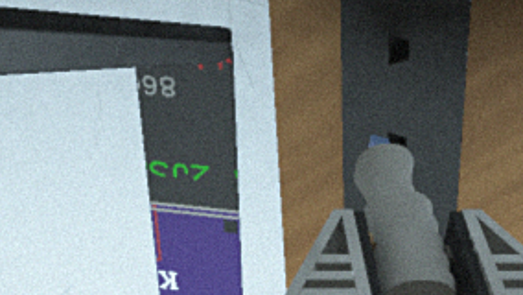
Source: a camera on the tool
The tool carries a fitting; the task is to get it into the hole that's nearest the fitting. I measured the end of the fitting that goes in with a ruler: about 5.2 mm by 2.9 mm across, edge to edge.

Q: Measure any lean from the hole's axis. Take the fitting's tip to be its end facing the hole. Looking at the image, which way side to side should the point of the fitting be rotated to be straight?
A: Right
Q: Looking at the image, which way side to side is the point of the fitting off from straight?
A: Left
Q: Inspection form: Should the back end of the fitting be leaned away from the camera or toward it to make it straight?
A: The back end should be leaned 2° toward the camera.
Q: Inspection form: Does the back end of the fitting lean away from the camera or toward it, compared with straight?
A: The back end leans 2° away from the camera.
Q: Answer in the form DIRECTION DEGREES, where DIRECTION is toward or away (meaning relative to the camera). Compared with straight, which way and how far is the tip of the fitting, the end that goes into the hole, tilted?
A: toward 2
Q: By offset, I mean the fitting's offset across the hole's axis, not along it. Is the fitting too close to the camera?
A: No.
